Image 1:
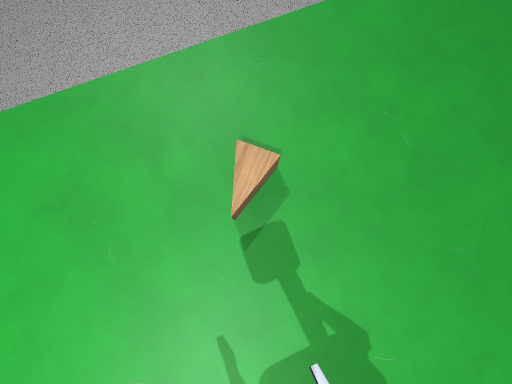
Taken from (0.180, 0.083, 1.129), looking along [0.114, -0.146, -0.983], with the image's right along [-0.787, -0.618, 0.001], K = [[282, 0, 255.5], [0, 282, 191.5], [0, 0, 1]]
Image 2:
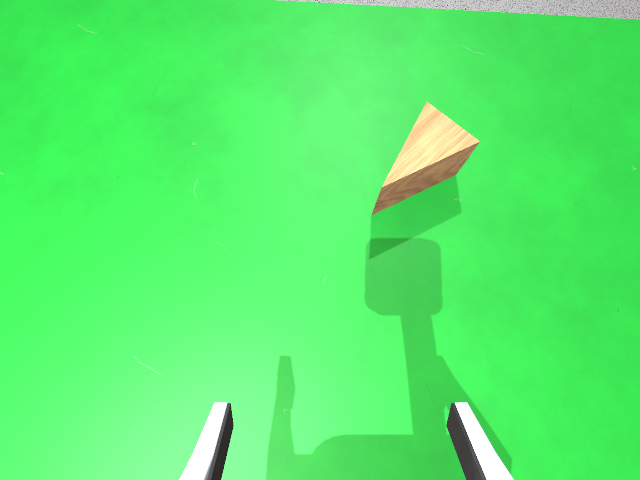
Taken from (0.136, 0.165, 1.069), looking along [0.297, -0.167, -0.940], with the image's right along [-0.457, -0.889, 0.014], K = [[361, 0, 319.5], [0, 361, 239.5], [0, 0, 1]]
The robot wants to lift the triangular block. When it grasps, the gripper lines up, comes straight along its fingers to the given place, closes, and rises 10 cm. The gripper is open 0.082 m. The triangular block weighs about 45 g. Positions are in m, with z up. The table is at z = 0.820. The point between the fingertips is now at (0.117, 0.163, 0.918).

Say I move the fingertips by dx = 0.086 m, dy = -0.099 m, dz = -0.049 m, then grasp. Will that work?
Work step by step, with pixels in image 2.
Open fingertips: (343, 188) and (474, 189)
Their height above the table: 0.049 m
Way in: clear.
Between the pads: nothing. They close 0.005 m short of it.
Answer: No.

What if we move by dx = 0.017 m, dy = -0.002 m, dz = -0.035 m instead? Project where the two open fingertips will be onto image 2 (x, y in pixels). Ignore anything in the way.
(238, 368) and (407, 368)

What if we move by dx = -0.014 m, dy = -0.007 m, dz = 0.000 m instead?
(265, 440) and (486, 440)

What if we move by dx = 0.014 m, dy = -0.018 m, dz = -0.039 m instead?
(270, 358) and (434, 359)

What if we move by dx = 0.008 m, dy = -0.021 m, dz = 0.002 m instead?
(273, 368) and (483, 368)

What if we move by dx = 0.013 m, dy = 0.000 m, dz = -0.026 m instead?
(233, 379) and (412, 379)

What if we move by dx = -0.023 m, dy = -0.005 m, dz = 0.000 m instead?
(271, 470) and (497, 469)

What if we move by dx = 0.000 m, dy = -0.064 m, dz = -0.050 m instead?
(362, 343) and (514, 343)

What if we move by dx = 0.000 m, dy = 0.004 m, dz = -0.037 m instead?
(240, 410) and (413, 409)
